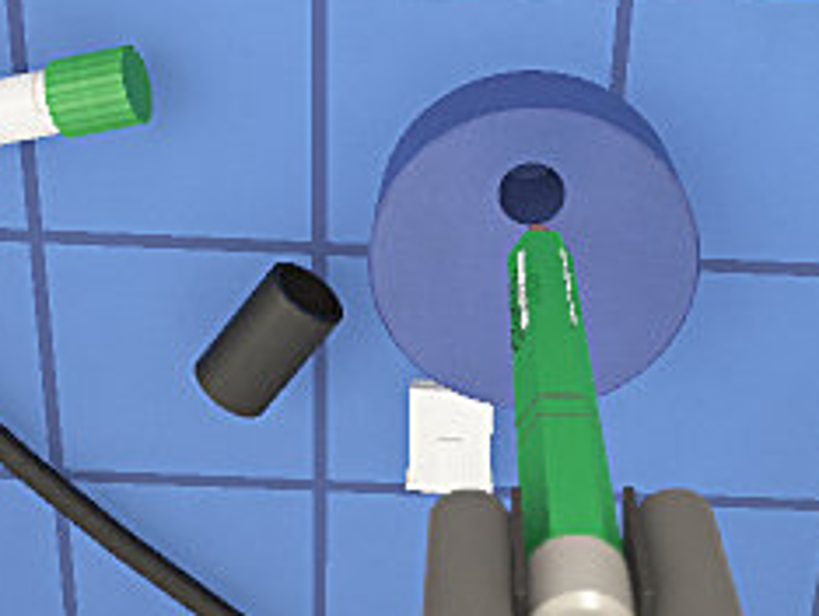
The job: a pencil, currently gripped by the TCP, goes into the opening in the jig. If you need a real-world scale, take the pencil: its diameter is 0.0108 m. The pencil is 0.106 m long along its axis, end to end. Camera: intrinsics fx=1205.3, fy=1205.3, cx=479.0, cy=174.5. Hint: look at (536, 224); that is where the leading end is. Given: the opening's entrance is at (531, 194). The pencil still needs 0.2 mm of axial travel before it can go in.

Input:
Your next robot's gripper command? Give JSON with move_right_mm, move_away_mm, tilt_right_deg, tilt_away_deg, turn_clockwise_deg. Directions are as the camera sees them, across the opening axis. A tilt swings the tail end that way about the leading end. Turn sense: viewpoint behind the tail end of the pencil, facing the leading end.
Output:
{"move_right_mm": -0.3, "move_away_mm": -5.8, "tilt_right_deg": 0, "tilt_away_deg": 1, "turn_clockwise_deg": 0}
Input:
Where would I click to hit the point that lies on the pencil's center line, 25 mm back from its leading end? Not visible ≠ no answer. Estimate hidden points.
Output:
(543, 284)
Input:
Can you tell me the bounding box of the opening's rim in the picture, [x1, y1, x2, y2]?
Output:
[498, 162, 565, 225]
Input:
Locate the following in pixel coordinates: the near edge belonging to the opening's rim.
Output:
(528, 162)
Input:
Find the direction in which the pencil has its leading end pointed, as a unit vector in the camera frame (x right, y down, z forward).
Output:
[0.00, -0.34, 0.94]
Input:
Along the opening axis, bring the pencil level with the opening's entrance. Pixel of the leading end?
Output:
(536, 224)
